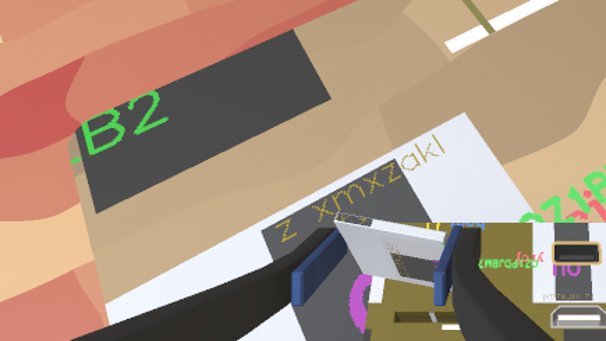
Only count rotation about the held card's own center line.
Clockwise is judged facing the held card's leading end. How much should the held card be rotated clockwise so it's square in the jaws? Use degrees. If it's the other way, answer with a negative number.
10.6

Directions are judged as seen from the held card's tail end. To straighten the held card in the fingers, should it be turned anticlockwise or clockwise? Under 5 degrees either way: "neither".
anticlockwise

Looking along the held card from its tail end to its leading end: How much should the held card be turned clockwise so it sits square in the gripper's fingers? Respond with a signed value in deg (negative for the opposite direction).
-10.6

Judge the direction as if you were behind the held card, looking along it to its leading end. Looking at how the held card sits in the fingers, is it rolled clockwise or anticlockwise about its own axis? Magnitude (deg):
clockwise, 10.6 degrees
